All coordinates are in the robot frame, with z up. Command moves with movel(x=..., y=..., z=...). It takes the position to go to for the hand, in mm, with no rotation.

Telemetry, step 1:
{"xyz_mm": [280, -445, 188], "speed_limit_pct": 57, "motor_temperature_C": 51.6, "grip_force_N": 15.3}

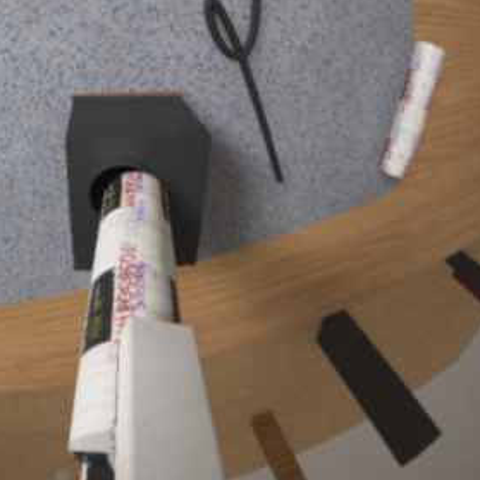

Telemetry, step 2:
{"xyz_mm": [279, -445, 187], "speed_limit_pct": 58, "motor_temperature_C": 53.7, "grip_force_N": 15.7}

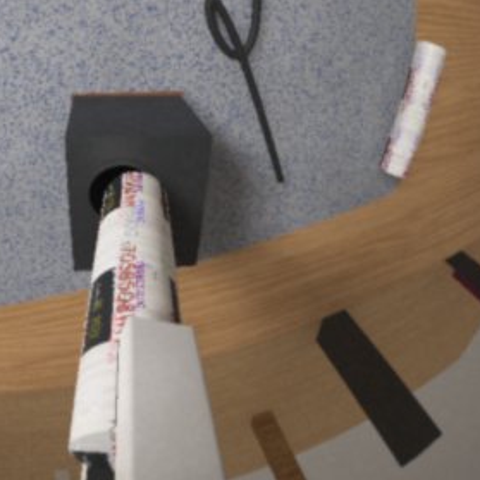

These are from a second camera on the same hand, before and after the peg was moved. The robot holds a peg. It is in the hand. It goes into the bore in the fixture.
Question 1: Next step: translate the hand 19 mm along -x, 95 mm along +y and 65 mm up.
movel(x=260, y=-350, z=252)
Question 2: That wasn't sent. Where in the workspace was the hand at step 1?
[280, -445, 188]
